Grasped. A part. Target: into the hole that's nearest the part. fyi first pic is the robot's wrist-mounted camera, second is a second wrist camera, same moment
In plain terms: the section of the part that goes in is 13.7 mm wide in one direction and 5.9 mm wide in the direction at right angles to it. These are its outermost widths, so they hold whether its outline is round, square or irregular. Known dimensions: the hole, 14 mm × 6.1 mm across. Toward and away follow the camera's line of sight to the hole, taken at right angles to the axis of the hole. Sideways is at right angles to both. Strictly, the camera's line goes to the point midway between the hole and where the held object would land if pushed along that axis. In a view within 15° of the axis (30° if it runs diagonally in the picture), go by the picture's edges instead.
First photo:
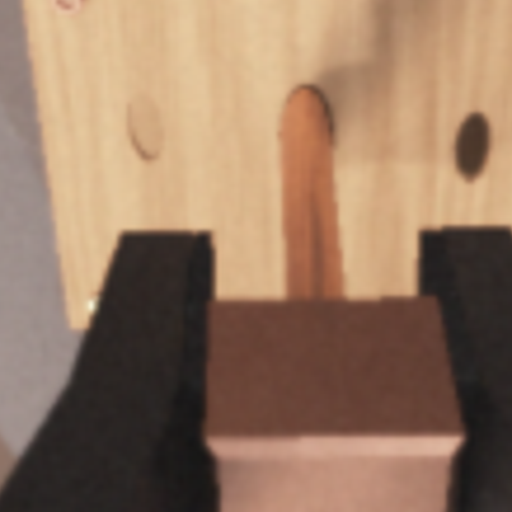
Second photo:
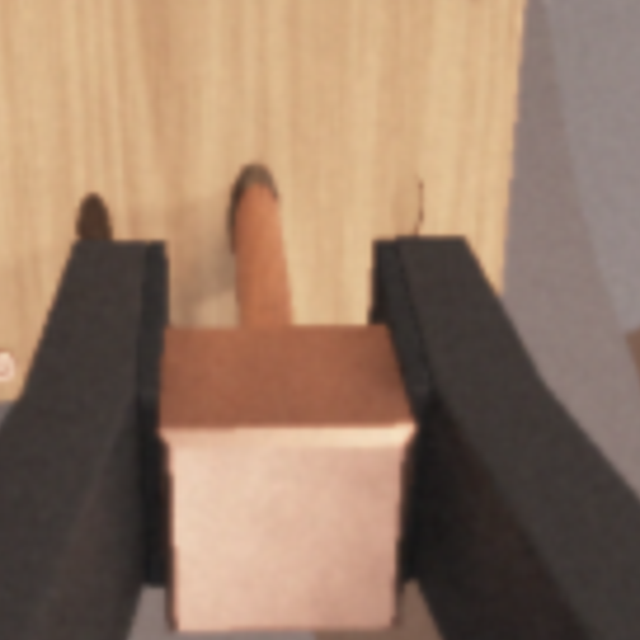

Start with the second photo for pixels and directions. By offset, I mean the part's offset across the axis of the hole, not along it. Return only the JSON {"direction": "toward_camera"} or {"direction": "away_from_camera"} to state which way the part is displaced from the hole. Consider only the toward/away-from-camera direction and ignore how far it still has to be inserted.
{"direction": "away_from_camera"}
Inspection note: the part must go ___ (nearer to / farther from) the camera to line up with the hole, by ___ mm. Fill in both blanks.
Nearer to, 1.1 mm
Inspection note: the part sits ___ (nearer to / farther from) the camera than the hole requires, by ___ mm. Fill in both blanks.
Farther from, 1.1 mm
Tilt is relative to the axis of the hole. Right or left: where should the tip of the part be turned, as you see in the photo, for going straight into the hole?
left
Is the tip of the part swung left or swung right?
It's swung right.
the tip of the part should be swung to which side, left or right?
left
